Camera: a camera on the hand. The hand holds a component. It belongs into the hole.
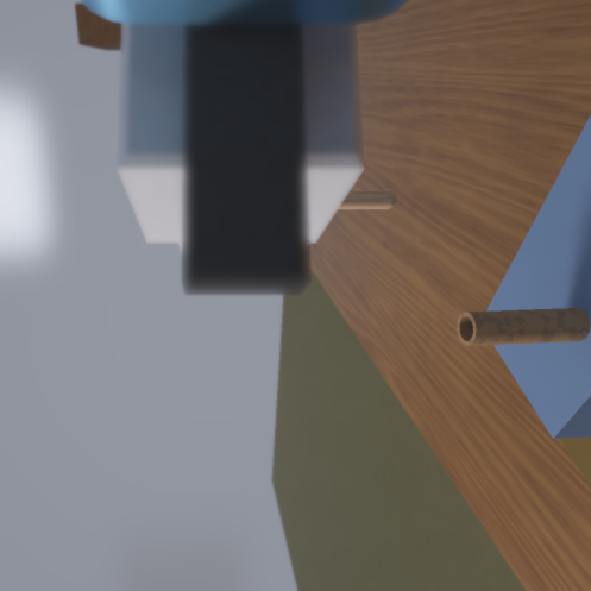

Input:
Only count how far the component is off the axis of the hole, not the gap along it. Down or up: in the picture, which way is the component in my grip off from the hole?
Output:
up
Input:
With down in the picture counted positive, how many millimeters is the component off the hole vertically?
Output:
-37.8 mm
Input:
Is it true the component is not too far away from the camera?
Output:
No
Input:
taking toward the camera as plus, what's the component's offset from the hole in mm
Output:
-6.1 mm
